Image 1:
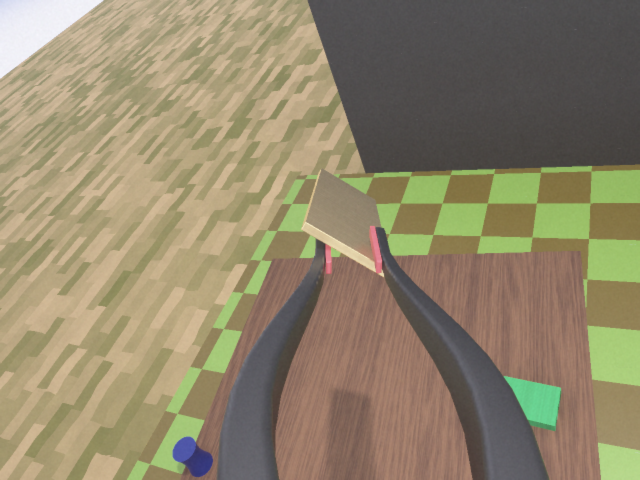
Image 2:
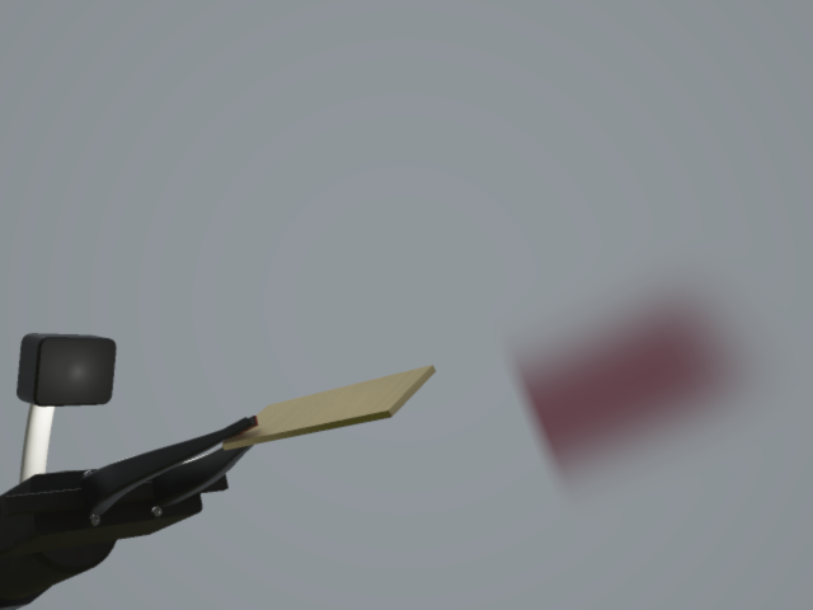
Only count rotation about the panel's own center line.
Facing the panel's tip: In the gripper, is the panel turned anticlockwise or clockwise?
anticlockwise

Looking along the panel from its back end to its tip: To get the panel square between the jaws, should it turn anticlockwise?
yes

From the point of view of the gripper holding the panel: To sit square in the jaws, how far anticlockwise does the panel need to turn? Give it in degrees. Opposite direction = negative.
31.3

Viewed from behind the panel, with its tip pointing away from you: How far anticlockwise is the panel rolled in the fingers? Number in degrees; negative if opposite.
-31.3

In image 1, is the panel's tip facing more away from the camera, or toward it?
away
